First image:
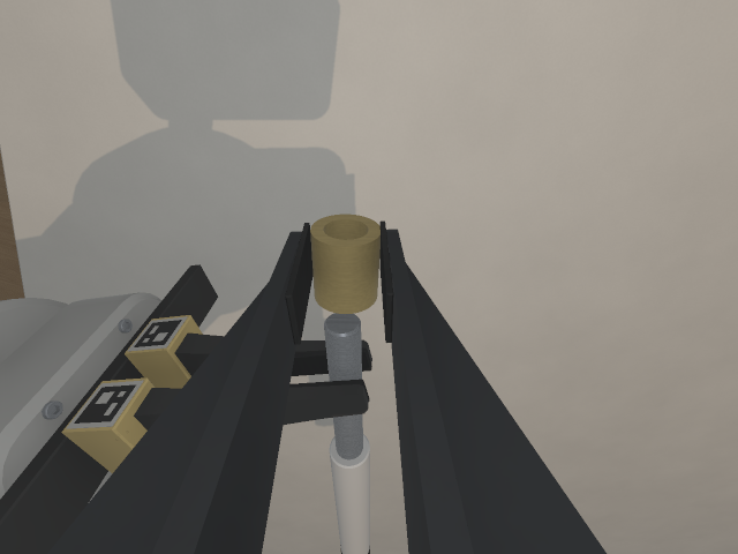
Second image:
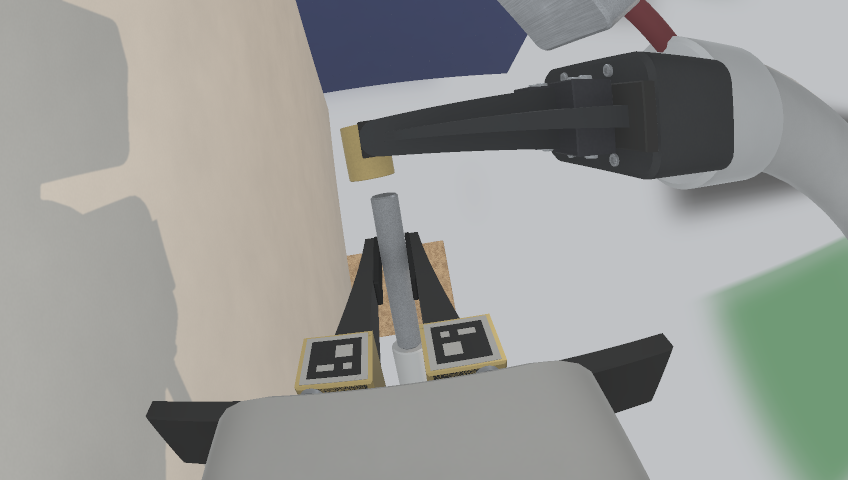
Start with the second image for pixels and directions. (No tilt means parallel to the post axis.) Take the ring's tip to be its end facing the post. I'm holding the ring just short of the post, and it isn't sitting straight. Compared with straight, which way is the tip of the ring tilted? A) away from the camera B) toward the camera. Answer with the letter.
B
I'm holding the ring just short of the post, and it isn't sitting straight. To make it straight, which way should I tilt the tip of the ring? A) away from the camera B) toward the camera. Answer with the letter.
A
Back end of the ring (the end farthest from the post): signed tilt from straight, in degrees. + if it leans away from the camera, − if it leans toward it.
2.0°
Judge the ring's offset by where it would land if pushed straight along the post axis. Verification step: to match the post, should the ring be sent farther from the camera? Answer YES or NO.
NO
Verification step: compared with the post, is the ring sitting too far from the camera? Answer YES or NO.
YES
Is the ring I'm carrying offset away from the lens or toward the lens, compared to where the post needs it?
It's offset away from the lens.
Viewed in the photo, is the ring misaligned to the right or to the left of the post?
Left
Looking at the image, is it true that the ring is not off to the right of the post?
Yes
